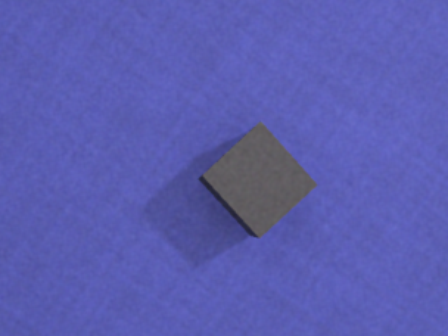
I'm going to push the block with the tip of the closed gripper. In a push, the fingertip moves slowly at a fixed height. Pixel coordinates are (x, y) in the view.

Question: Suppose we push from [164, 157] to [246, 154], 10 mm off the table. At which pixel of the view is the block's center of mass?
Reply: [255, 181]

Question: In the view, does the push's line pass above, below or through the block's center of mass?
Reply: Above it

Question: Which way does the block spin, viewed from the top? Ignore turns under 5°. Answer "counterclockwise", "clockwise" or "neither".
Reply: clockwise
